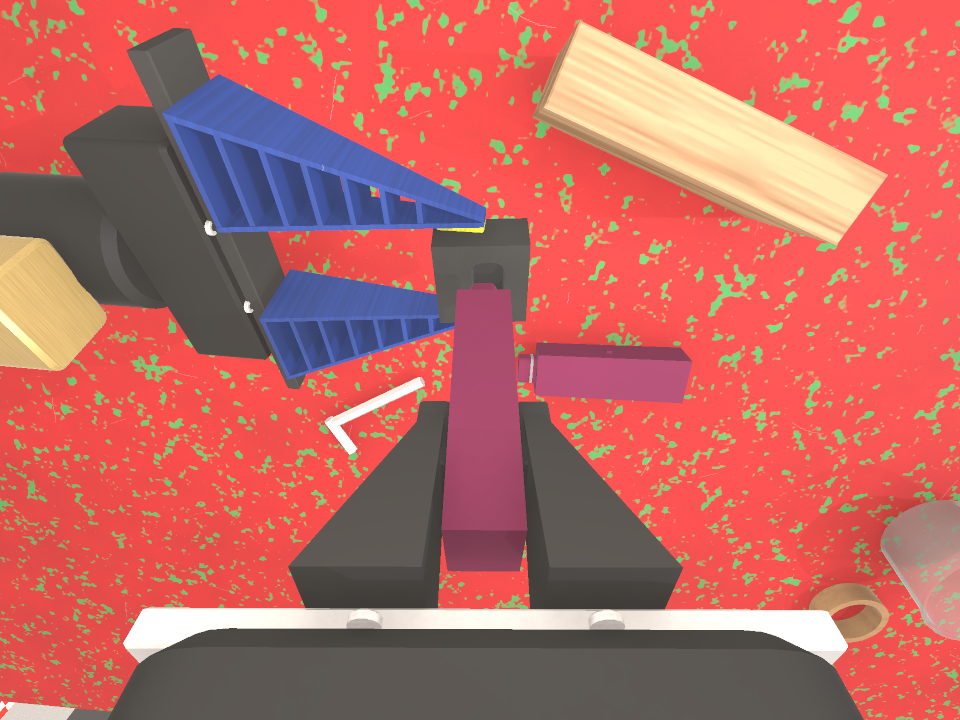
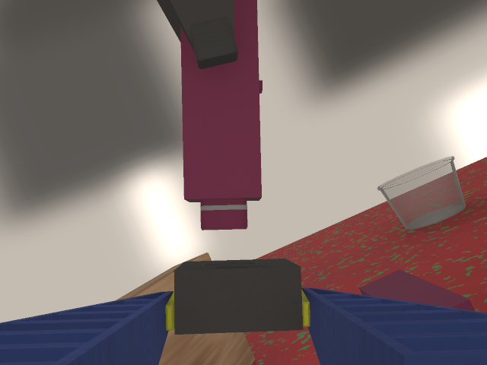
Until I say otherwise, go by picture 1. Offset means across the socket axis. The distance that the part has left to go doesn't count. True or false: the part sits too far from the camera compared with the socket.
False

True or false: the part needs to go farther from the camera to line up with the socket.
True

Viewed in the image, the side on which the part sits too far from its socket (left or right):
Left

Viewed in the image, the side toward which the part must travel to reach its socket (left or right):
Right

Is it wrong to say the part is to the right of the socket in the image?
Yes
